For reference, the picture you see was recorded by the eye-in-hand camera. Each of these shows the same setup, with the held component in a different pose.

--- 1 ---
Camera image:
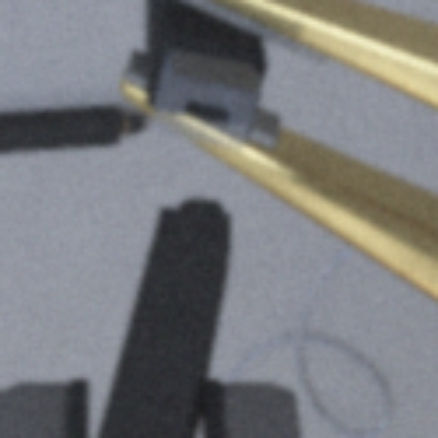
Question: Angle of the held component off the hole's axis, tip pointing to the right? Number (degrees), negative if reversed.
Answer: 10

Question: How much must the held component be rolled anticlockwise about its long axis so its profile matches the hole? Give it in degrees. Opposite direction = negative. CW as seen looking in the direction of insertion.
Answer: -12

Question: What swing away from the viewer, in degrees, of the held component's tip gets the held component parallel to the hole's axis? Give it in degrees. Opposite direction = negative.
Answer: 0

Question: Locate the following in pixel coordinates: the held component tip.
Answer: x=203, y=202

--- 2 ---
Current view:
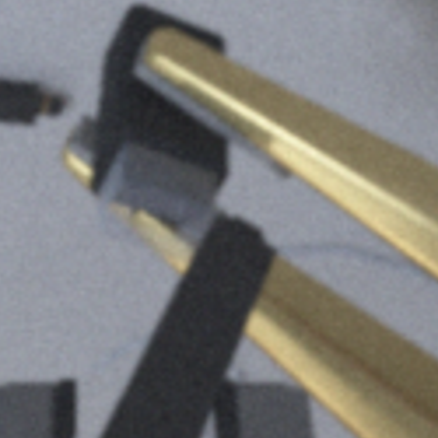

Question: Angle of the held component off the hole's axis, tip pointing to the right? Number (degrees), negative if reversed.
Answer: 15

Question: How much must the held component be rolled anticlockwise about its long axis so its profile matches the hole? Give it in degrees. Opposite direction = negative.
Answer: -1

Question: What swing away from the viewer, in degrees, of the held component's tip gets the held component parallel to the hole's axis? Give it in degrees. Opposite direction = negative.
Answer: -8

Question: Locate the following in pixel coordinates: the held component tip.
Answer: x=246, y=225

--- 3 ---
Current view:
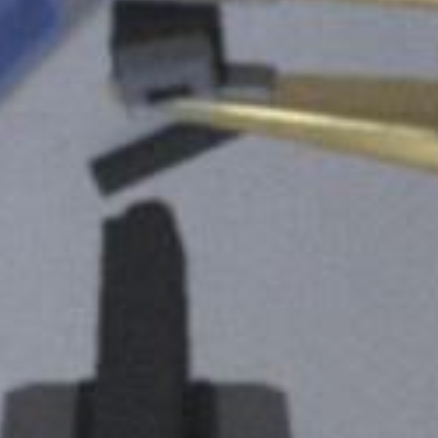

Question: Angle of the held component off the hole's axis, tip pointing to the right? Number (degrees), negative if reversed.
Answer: 0

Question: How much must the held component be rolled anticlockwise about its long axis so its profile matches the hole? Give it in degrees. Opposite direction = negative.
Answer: -2

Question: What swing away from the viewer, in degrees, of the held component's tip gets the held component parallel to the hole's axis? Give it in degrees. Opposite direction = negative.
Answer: 0

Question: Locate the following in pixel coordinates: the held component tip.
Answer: x=145, y=203

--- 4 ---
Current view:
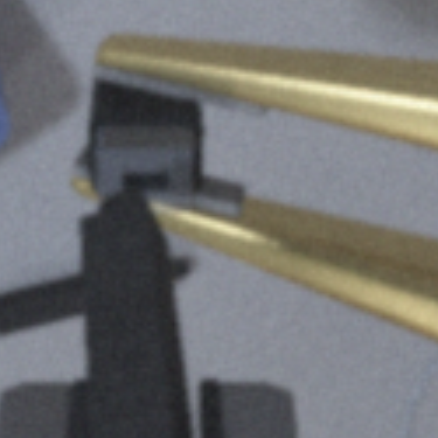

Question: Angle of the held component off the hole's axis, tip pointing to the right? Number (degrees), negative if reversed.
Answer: -4

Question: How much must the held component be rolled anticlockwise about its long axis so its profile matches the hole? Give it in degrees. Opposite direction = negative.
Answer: -22

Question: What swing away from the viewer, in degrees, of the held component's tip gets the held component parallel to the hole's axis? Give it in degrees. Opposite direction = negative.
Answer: 12

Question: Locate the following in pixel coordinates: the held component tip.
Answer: x=120, y=194

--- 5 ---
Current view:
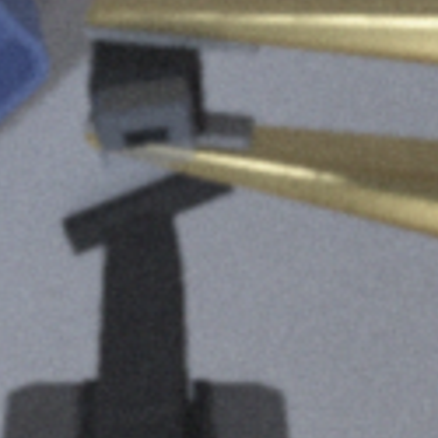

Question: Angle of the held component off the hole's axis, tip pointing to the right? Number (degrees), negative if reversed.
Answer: -1

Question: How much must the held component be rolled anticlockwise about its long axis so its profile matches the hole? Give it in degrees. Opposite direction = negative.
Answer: 0

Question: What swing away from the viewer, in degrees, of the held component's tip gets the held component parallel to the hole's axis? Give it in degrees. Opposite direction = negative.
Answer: 0

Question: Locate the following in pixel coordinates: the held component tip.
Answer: x=144, y=216

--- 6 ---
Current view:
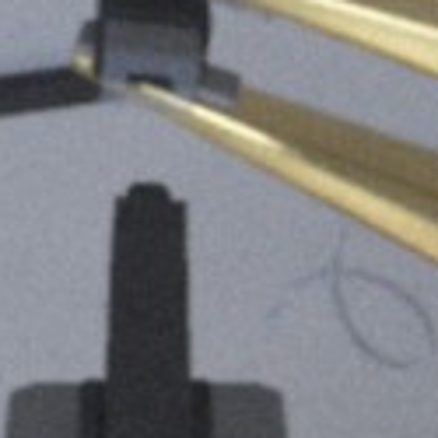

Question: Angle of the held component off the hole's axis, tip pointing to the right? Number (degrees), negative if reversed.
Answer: 0

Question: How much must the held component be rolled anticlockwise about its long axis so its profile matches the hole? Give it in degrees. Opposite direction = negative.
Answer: -2

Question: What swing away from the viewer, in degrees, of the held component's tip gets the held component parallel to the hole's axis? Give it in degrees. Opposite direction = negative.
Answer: 2

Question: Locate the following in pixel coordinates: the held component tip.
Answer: x=148, y=185

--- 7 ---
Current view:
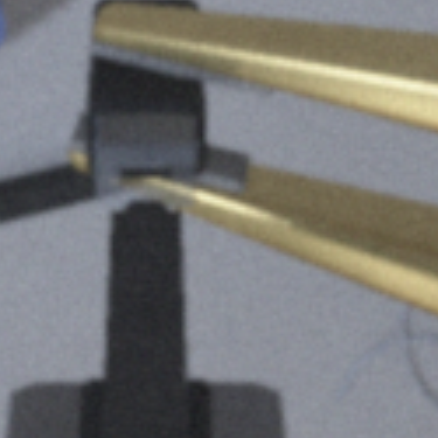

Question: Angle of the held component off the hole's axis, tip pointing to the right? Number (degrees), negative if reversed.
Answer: 0

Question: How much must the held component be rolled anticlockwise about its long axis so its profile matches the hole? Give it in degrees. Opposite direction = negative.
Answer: 0

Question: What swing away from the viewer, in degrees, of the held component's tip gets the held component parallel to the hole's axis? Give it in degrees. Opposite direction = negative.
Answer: 0

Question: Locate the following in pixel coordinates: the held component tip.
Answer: x=146, y=203

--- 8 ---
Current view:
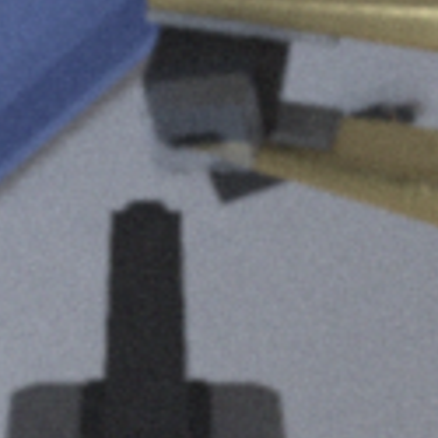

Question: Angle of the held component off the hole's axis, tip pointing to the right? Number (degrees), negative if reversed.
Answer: -9

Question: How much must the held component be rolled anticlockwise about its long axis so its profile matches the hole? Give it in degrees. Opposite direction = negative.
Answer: 13

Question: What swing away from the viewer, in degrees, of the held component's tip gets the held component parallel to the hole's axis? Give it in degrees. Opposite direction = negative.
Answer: -4

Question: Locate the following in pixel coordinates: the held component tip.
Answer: x=146, y=203
